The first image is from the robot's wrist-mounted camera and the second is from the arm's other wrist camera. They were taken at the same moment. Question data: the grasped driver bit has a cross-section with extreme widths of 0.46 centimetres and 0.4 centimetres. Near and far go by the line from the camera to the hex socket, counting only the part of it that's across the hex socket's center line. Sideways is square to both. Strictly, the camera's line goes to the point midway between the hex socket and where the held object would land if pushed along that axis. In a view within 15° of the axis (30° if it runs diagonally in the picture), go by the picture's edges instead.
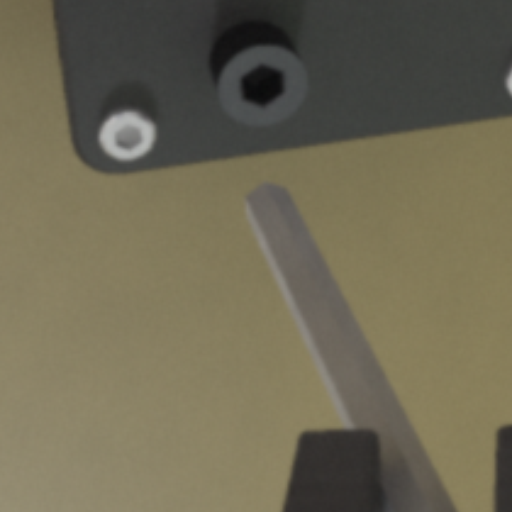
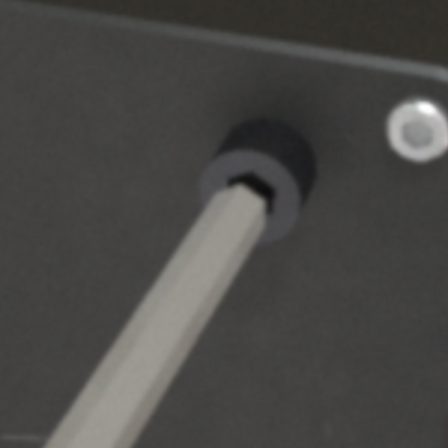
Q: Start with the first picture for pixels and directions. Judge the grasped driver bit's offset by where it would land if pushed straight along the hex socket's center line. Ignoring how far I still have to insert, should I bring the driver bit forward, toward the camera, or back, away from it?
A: I should bring it forward.
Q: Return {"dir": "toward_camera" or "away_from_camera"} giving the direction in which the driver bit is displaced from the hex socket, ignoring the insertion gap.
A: {"dir": "away_from_camera"}
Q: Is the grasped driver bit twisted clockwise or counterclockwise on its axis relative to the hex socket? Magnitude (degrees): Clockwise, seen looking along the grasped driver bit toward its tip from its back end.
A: 2.1° counterclockwise
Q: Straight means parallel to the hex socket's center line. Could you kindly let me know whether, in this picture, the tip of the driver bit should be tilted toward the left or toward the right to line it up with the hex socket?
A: The tip should be tilted toward the right.
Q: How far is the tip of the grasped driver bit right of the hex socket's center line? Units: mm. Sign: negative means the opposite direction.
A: -4
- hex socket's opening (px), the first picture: (263, 86)
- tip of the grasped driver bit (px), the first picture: (266, 201)
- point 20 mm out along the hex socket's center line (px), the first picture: (302, 182)
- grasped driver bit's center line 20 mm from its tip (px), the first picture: (321, 311)
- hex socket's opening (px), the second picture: (249, 197)
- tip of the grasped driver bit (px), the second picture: (241, 208)
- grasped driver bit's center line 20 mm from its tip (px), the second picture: (152, 347)
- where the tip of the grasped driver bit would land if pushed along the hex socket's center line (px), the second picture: (278, 140)
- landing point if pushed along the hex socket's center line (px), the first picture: (244, 141)
